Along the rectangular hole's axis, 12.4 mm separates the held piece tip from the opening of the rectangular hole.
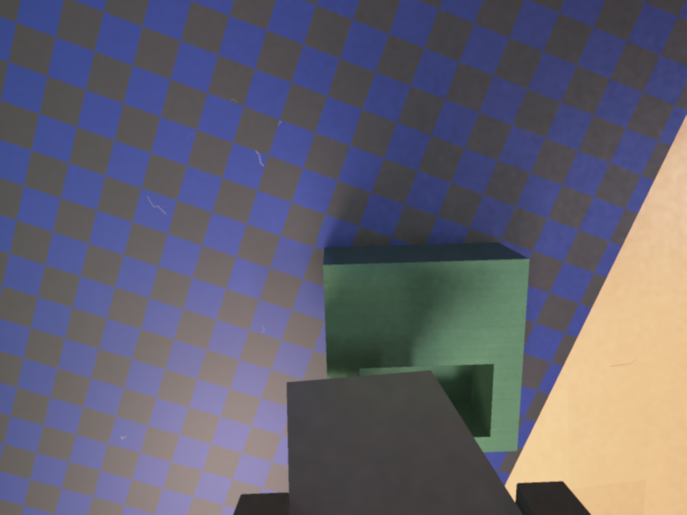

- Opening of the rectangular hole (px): [426, 403]
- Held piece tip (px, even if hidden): [359, 411]
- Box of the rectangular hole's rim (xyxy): [359, 363, 494, 441]
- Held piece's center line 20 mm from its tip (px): [374, 463]
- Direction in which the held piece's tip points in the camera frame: [-0.13, -0.25, 0.96]
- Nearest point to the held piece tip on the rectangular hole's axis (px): [435, 428]
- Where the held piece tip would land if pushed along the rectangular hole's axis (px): [357, 388]
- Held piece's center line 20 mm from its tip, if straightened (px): [365, 461]

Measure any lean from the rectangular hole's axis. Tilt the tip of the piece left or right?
Right

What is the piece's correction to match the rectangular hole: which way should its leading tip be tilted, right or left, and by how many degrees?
Right, 5.0 degrees

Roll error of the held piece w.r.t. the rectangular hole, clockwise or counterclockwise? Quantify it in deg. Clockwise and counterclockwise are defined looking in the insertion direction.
0.0 deg

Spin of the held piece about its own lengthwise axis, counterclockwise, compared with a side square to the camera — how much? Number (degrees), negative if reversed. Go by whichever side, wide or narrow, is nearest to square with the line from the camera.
-13.3

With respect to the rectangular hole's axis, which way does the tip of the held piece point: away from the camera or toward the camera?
Toward

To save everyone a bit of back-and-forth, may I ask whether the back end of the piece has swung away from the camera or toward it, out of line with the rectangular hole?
Away

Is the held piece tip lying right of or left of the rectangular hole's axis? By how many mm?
18.1 mm left

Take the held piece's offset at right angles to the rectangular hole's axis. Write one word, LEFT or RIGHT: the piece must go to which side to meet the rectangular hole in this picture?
RIGHT

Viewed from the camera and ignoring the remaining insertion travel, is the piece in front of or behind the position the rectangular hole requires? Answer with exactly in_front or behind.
in_front

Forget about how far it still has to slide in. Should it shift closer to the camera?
No
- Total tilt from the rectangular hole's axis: 6.0 deg
